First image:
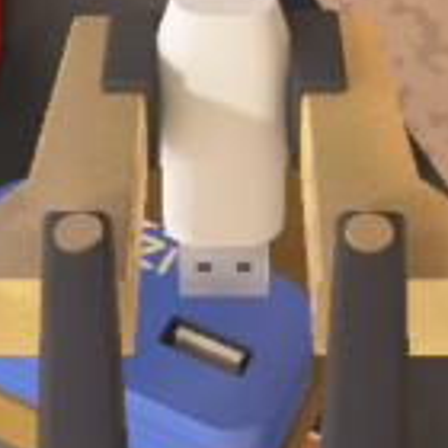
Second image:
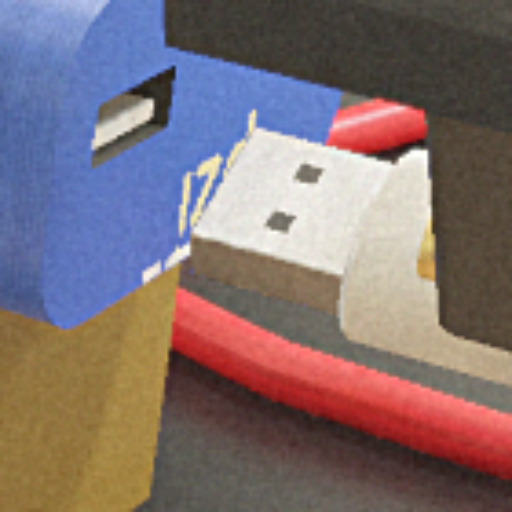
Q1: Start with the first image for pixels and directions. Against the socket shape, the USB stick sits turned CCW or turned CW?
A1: CCW

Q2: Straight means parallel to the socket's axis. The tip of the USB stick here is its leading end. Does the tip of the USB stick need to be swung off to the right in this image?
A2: No.

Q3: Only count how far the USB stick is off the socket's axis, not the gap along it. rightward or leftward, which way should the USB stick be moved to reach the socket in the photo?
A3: leftward

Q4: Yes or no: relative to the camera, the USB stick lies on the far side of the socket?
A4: Yes

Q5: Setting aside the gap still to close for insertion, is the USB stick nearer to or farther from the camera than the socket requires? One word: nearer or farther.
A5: farther

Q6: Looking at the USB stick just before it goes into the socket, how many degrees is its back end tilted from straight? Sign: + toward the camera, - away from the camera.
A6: -3°

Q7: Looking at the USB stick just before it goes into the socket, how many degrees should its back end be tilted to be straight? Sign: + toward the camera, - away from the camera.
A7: +3°
